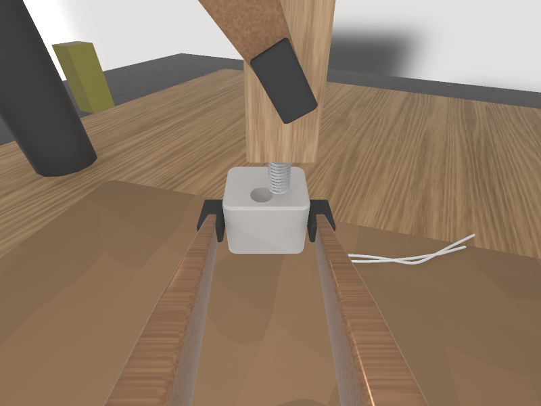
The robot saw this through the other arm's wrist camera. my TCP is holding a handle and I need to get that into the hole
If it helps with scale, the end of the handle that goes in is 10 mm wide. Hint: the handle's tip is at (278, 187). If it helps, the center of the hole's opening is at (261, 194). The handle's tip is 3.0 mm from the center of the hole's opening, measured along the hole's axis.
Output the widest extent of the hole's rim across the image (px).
23

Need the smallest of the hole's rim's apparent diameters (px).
15

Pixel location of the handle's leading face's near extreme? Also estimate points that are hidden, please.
(278, 194)

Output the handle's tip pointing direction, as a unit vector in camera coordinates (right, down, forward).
[0.00, 0.74, 0.67]

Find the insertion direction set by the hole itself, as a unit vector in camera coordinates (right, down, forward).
[0.00, 0.74, 0.67]

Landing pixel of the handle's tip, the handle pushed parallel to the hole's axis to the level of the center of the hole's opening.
(278, 192)

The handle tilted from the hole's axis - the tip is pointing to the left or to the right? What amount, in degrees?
0°

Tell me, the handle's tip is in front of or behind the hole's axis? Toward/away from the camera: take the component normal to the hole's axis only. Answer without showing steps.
behind

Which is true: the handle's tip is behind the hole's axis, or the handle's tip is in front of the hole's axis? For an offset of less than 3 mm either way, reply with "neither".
neither

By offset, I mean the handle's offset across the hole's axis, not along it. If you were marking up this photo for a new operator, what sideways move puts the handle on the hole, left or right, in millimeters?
Left, 7.9 mm

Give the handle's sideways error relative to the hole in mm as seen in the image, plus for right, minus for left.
+7.9 mm
